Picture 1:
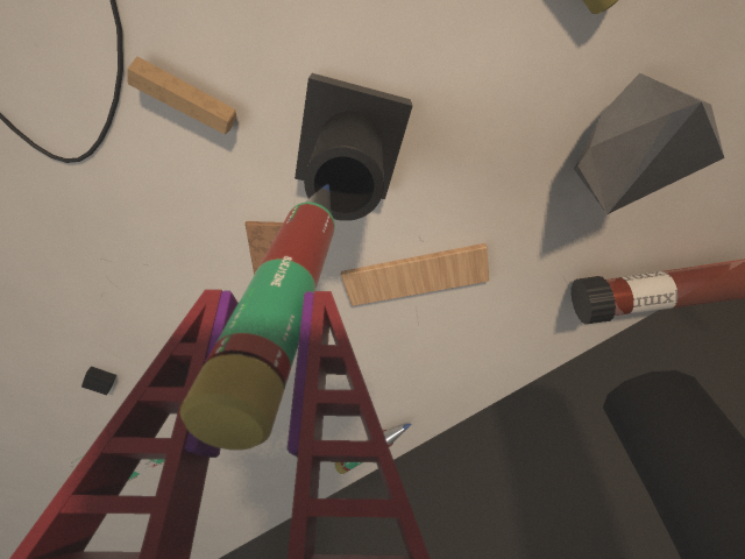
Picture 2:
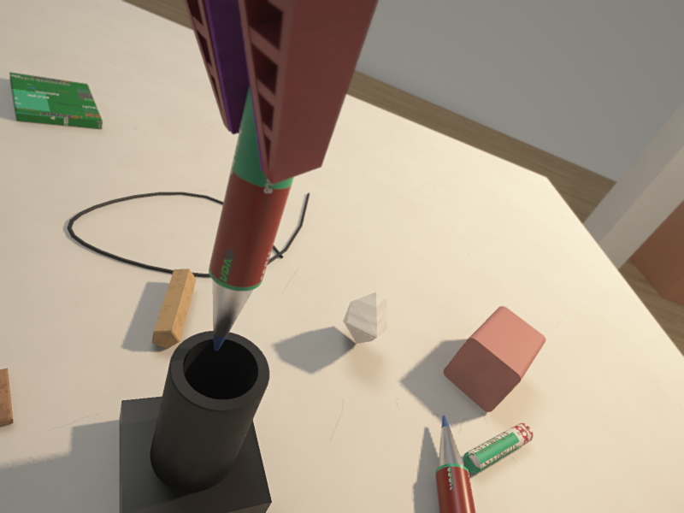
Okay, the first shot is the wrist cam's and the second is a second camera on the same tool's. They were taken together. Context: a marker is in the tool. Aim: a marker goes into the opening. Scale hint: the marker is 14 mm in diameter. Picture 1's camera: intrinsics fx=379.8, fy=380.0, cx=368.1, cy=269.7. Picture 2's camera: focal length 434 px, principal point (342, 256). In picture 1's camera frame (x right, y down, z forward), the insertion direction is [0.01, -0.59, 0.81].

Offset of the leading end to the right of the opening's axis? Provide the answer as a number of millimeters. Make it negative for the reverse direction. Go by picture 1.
-5.7
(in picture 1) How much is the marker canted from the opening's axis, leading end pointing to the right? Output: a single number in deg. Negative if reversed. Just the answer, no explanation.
4
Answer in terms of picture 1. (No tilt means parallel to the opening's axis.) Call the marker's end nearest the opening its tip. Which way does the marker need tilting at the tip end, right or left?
Left
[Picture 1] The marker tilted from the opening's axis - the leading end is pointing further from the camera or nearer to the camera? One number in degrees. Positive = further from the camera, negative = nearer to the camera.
0
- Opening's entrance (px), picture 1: (344, 186)
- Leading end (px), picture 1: (327, 186)
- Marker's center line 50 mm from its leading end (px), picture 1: (292, 267)
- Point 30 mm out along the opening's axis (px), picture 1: (337, 228)
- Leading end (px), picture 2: (216, 349)
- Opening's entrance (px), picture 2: (221, 367)
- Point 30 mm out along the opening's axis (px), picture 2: (246, 292)
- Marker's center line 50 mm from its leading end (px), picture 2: (255, 200)
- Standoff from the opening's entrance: 1.1 mm
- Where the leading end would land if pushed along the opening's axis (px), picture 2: (215, 351)
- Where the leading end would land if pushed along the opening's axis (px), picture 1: (327, 184)
